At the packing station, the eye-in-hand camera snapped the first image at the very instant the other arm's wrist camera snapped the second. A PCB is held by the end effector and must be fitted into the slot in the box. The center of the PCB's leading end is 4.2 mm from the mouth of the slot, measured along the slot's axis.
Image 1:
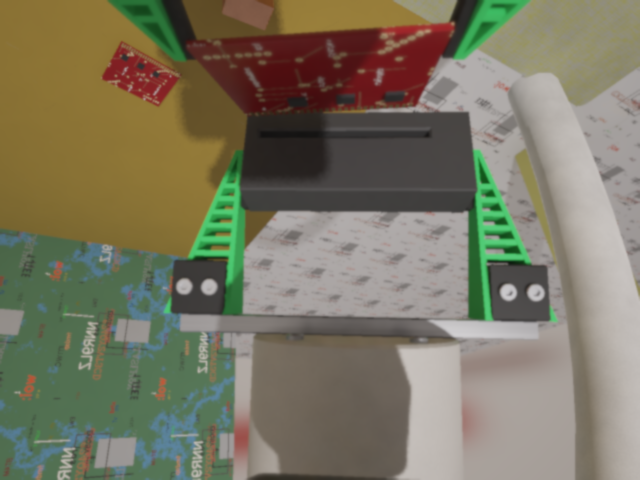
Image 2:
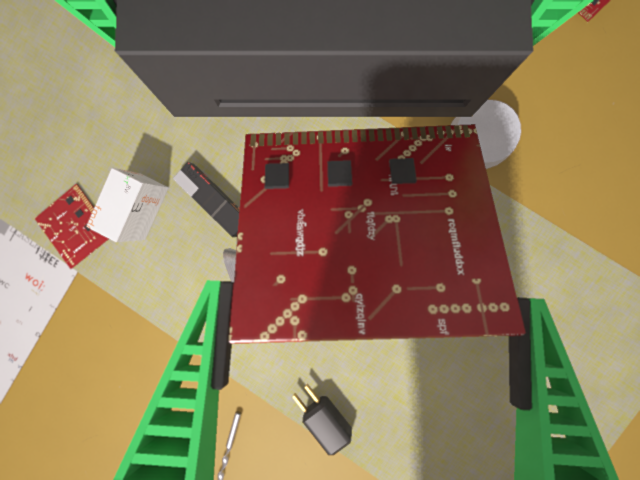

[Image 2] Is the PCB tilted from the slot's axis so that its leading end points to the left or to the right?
left
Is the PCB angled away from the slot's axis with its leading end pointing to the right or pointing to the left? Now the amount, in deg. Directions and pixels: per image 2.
3 degrees left
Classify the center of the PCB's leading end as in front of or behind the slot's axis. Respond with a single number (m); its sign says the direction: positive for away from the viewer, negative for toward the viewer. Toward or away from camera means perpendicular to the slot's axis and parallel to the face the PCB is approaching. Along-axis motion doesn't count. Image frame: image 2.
0.0063
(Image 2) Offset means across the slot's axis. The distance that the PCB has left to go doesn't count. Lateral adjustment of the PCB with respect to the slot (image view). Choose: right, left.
Left
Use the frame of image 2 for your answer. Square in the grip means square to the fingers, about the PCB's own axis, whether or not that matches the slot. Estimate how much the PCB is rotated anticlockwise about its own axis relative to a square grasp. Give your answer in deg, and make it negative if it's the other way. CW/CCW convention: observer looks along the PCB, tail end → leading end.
1
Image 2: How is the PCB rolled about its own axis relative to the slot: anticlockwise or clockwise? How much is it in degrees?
2 degrees anticlockwise
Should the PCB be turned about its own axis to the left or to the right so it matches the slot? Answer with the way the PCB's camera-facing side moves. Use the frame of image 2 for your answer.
right
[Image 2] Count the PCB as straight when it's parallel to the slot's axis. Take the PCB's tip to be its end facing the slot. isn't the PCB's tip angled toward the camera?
no
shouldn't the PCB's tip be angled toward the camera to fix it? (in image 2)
yes
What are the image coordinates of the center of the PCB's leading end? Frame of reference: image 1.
(329, 109)
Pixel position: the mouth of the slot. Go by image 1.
(343, 133)
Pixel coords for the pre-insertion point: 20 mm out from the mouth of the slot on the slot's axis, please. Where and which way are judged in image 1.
(343, 91)
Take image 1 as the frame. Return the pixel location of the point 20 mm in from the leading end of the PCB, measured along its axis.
(326, 87)
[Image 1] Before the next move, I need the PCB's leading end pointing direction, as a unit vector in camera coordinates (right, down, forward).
[0.08, -0.01, 1.00]
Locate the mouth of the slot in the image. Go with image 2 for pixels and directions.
(342, 103)
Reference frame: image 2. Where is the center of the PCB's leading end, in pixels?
(359, 130)
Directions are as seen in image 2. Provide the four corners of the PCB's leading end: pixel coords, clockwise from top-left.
(248, 133), (471, 123), (469, 128), (249, 137)
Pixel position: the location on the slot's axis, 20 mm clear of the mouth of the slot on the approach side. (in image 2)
(342, 190)
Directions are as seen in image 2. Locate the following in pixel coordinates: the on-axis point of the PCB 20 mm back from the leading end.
(364, 202)
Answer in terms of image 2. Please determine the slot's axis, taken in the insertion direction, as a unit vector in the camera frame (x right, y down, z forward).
[0.00, -1.00, 0.09]
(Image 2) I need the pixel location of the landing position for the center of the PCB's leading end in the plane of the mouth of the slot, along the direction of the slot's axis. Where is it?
(359, 113)
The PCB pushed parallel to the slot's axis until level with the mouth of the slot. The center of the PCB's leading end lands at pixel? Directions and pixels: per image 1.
(330, 117)
